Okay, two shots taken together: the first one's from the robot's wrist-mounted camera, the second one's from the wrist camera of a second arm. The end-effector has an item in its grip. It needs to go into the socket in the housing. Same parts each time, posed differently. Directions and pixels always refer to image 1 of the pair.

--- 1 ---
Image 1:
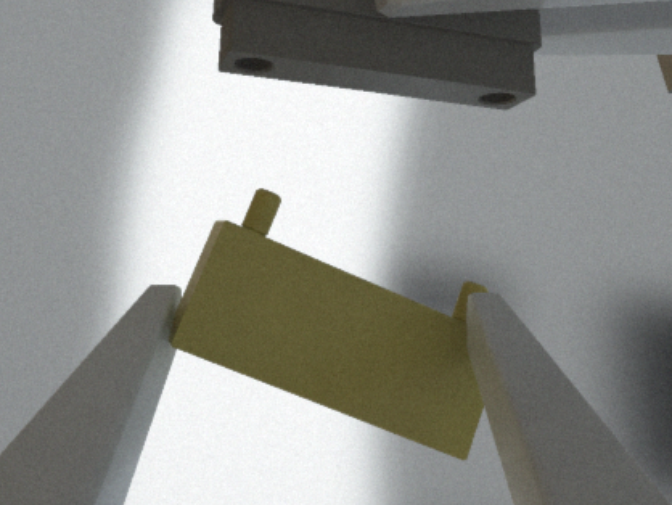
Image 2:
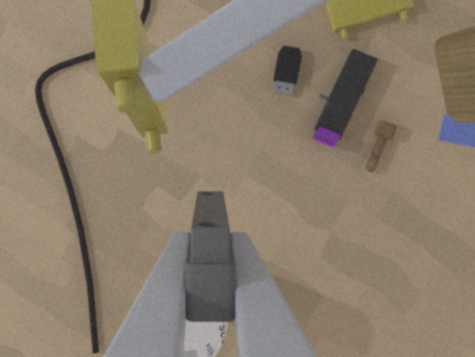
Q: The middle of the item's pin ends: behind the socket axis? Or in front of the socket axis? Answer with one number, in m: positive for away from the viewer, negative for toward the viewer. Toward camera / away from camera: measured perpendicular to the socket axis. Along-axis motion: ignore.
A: 0.0216
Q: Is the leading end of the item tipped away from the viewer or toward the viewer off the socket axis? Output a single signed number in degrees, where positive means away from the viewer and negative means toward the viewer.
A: -1
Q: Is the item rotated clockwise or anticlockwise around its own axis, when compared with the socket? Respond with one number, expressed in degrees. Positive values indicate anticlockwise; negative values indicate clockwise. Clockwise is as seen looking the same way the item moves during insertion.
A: 0
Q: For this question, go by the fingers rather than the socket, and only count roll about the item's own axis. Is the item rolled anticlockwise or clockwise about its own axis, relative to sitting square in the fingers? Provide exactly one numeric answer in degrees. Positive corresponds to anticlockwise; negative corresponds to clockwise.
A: -18
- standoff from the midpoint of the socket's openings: 0.0235 m

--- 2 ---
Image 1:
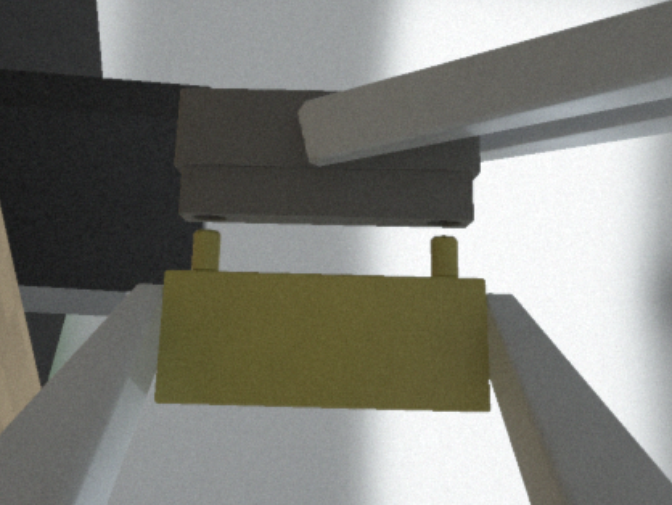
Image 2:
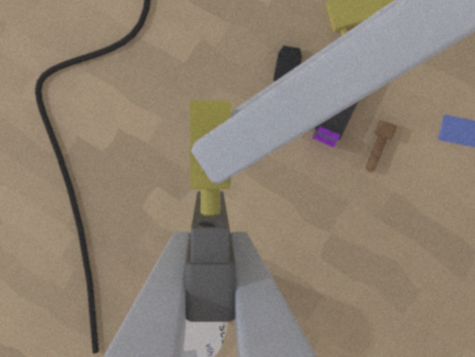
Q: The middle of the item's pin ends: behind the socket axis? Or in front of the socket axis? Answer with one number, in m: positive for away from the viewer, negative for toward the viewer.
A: 0.0000
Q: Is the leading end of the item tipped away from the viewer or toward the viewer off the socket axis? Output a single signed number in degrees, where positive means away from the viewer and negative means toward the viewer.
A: 0
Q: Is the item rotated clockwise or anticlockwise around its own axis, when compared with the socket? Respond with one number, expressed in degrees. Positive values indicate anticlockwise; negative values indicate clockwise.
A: 0
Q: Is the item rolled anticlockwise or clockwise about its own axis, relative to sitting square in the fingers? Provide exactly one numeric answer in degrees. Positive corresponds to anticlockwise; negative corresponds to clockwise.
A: 0
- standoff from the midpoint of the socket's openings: 0.0025 m

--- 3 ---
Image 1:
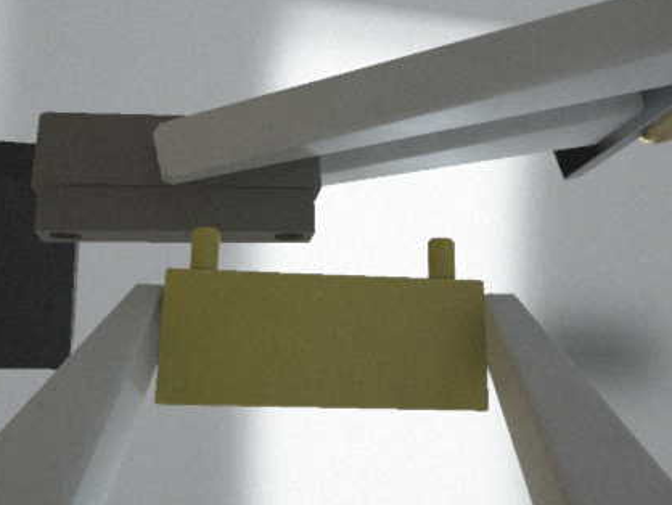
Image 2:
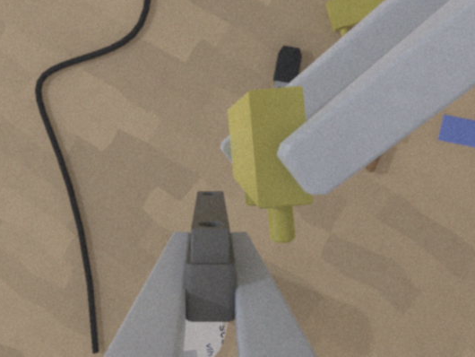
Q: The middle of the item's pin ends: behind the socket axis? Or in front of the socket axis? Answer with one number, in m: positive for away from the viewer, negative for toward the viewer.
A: -0.0126
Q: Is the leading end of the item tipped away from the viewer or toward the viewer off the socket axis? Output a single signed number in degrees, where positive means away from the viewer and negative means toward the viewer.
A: -5
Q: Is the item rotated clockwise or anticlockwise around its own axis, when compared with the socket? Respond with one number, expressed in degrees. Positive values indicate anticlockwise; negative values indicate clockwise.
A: 2
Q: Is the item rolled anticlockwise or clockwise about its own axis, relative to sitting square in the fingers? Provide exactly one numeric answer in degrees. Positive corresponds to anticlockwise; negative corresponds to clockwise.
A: -7
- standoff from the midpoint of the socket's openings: 0.0026 m
